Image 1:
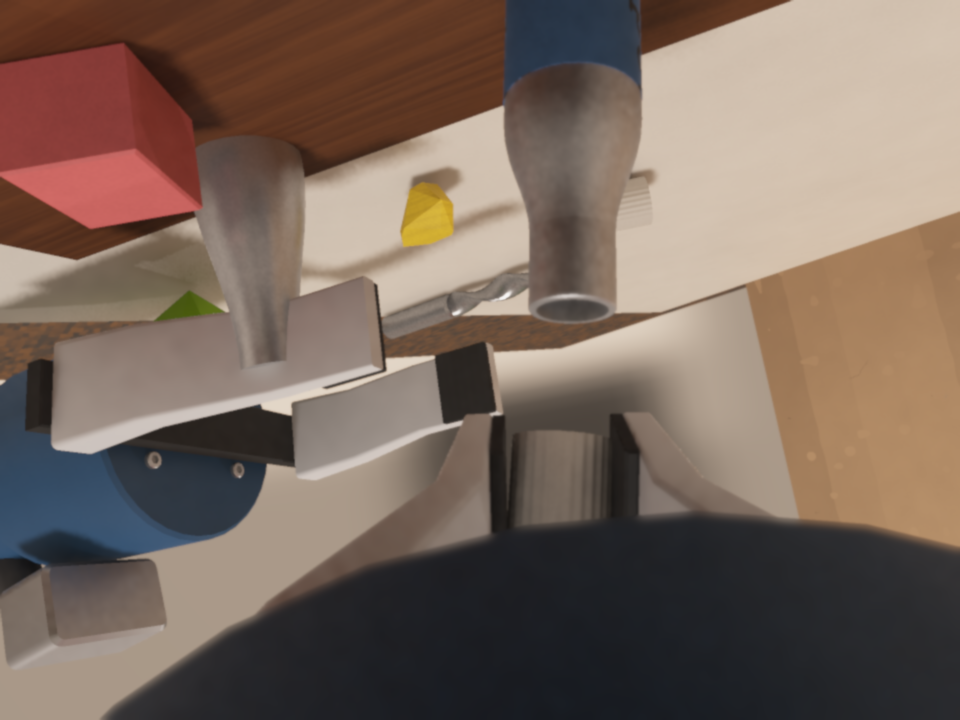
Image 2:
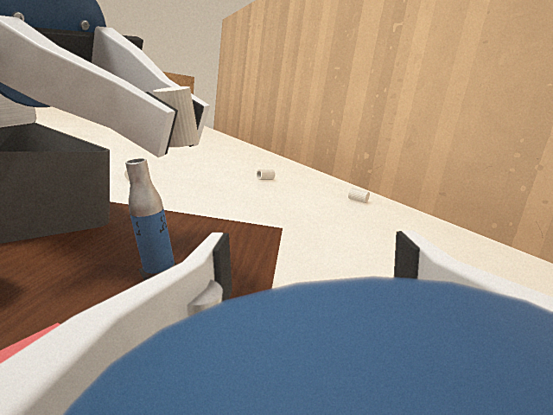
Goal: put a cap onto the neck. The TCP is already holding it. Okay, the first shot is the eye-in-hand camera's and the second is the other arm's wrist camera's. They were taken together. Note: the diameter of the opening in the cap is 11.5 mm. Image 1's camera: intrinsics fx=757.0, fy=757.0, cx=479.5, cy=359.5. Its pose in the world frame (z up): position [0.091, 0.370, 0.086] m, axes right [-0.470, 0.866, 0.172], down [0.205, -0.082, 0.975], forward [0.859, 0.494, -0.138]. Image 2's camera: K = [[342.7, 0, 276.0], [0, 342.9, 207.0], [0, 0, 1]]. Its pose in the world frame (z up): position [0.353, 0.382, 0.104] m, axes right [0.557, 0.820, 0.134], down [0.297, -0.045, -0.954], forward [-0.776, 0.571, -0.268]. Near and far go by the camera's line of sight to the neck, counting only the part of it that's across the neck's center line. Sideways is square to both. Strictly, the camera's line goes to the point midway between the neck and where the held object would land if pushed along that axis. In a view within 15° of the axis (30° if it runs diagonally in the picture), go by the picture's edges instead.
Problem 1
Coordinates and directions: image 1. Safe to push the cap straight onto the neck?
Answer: Not yet. Tilt the cap's back end 2 deg to the right, pivoting on its leading end. Shift the cap 1.3 mm to the right and 32.5 mm nearer to the camera. Then slide it straight on.
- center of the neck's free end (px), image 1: (572, 310)
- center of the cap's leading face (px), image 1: (562, 438)
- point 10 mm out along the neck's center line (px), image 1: (572, 391)
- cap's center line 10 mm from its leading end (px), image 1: (559, 502)
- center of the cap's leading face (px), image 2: (182, 142)
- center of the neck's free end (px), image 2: (135, 160)
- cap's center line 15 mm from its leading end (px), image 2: (175, 110)
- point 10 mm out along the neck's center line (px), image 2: (131, 142)
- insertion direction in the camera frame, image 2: [0.05, 0.92, 0.39]
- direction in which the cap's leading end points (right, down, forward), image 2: [0.07, 0.90, 0.43]
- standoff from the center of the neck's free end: 10.9 mm
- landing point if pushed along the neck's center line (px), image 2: (185, 164)
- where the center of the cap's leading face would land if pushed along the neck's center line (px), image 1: (562, 372)
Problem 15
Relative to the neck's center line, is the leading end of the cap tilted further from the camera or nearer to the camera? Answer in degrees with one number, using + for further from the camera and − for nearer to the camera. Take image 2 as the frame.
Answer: 2
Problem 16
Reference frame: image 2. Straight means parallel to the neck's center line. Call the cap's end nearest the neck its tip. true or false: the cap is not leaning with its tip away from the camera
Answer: false
